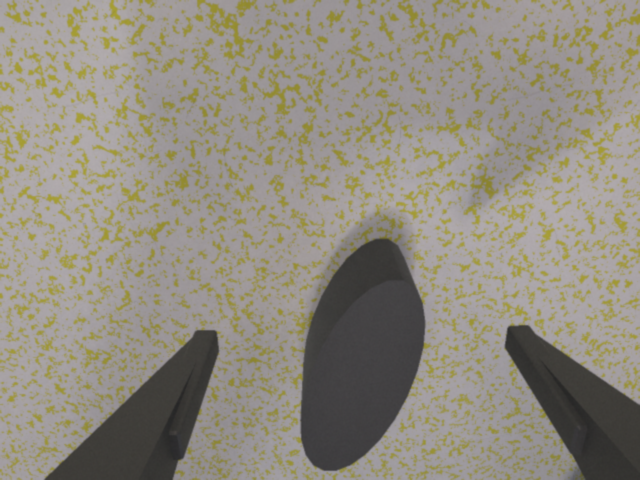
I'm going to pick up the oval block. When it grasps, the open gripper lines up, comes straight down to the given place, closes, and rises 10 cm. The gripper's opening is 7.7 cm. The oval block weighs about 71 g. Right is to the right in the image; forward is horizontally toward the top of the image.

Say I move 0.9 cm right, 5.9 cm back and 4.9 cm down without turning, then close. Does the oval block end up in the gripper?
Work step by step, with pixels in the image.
Open fingertips: (275, 391) and (461, 389)
Their height above the table: 0.9 cm
Way in: clear.
The fingers overlap it by 2.6 cm from their tips.
Width at the pads: 2.9 cm
Once gripped, the pads press on it about 15° from head-on.
Weight: about 71 g
Center of mass: (356, 354), 2.5 cm horizontally from the middle of where it's gripped
The pads can hold that.
Answer: Yes.
